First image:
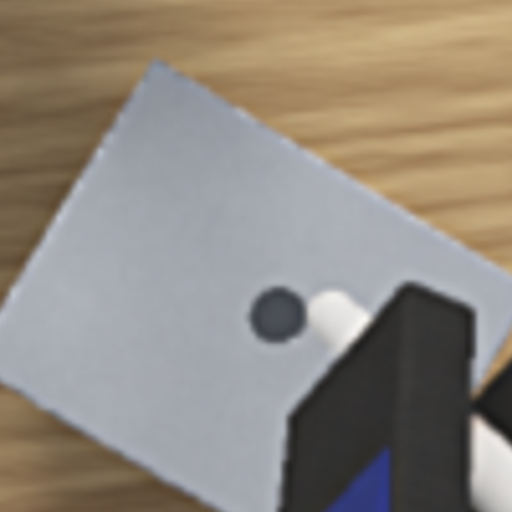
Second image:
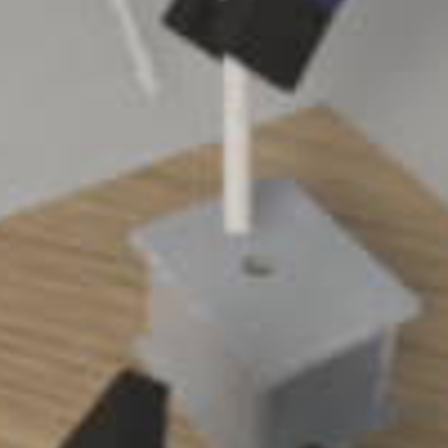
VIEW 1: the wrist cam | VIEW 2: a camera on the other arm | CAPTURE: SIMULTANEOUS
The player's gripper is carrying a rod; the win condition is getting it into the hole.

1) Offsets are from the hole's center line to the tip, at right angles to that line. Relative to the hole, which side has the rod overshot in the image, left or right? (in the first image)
Right

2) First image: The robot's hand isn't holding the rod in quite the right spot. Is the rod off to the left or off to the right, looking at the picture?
It's off to the right.

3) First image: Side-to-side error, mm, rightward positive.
4.3 mm

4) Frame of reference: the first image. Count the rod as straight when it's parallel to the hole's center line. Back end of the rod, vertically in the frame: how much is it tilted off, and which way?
10°, down

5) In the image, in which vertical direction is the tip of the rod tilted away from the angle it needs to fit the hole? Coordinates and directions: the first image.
Up

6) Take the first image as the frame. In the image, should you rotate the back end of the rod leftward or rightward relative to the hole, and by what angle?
Leftward, 7°

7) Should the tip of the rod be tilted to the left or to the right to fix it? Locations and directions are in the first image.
The tip should be tilted to the right.
